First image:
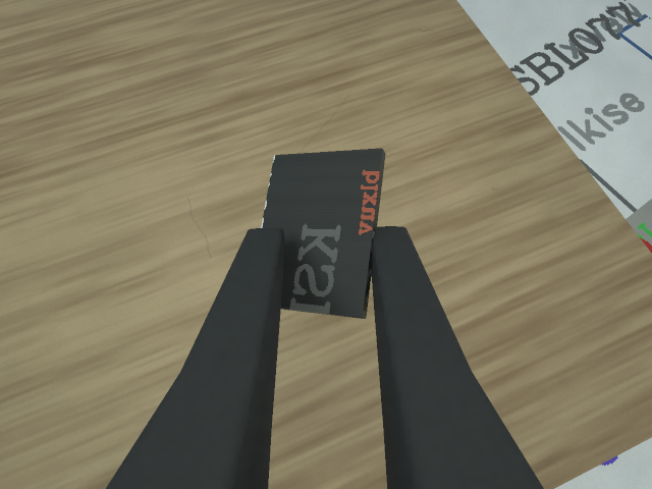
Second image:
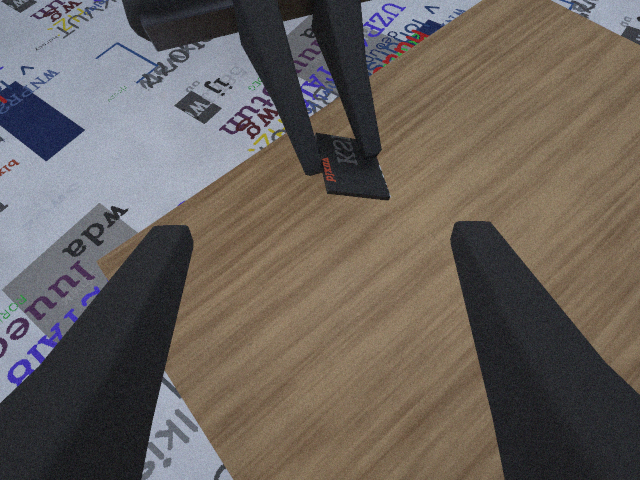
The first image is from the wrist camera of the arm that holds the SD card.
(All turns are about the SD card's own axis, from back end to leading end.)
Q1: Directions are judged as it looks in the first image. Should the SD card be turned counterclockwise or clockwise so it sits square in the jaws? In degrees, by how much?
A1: Clockwise, 23°
